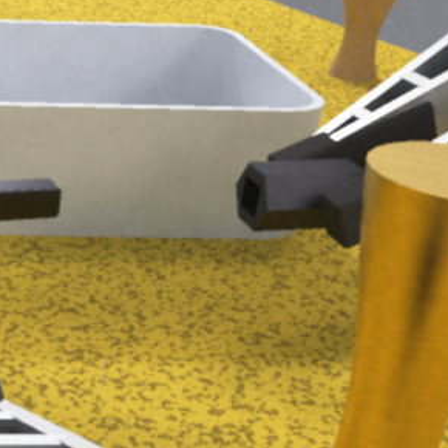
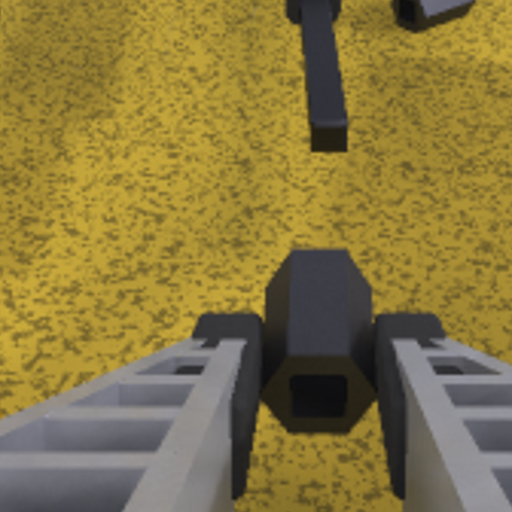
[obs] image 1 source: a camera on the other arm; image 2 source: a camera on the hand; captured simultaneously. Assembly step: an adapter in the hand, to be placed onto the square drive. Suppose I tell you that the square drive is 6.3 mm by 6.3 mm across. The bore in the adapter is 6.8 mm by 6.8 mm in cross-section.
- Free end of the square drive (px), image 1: (56, 197)
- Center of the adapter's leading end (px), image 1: (250, 196)
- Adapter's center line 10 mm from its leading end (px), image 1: (295, 195)
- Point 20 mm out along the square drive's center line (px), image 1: (149, 192)
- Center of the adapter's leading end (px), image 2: (318, 285)
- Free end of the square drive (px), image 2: (329, 138)
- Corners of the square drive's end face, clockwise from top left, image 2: (314, 125), (345, 124), (344, 152), (314, 152)
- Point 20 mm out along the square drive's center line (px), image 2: (337, 200)
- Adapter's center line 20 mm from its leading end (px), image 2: (318, 382)
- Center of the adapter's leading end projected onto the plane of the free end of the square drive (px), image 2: (307, 143)
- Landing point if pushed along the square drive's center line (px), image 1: (62, 208)
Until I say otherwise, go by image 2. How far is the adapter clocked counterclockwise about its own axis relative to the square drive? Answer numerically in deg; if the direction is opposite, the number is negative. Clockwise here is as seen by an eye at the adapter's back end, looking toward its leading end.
1
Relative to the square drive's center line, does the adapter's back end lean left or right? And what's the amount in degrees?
Left, 3°
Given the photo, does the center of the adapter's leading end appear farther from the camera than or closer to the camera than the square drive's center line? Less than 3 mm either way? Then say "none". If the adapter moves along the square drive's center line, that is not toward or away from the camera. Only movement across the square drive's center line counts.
none
